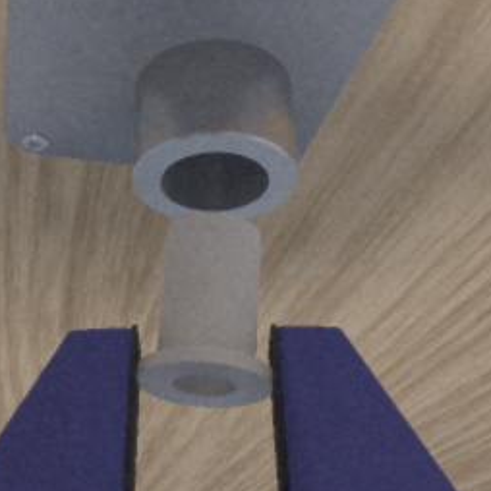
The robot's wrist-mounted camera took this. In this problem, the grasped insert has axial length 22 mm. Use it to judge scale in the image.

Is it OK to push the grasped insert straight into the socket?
Not yet. Swing the grasped insert's back end 4° right, pivoting on its tip. Shift the grasped insert 5.0 mm to the far side. Then guide it straight in.
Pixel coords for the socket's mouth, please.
[214, 183]
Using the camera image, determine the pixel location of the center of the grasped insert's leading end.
[214, 236]
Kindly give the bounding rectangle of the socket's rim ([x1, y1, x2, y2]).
[160, 151, 269, 211]
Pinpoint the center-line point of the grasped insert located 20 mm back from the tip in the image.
[205, 371]
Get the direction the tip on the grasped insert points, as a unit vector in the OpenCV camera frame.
[0.08, -0.90, 0.42]
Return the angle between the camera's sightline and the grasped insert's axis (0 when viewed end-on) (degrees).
60°
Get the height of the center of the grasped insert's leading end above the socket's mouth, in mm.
11.9 mm
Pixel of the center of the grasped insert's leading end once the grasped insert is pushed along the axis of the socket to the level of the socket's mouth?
[213, 164]
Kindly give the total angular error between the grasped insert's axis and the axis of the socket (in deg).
4°
